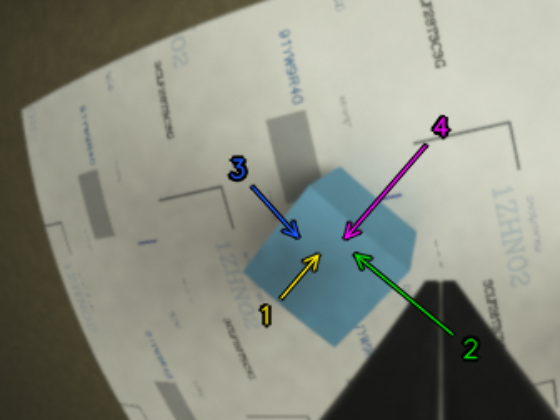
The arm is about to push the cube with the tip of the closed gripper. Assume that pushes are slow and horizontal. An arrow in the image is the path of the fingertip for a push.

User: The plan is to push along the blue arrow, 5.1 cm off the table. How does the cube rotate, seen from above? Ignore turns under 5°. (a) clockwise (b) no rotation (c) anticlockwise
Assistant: b
